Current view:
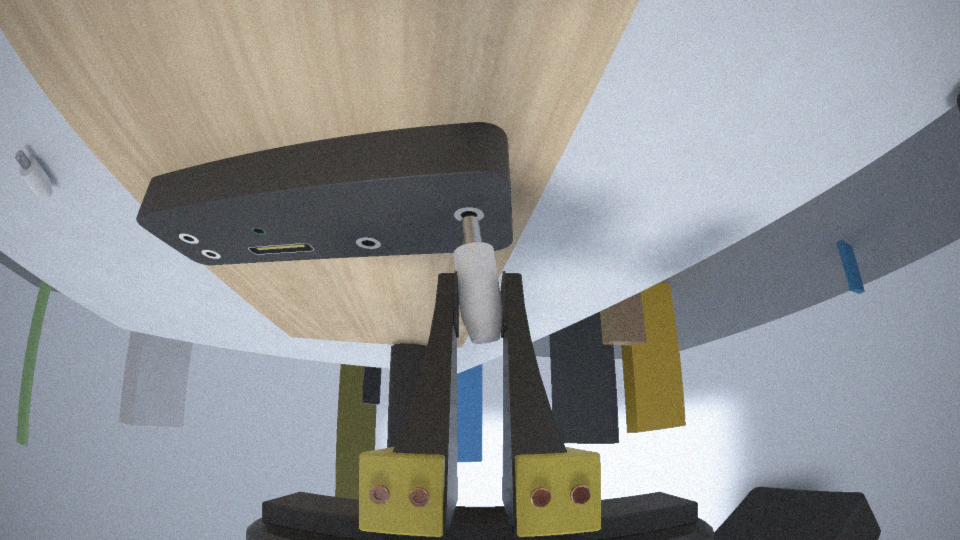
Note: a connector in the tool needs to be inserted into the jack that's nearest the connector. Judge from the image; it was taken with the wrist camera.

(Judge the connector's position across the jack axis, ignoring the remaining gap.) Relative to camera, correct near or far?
Far
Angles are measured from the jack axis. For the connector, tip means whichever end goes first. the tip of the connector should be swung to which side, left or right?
right
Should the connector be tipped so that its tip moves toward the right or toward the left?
Its tip should move toward the right.
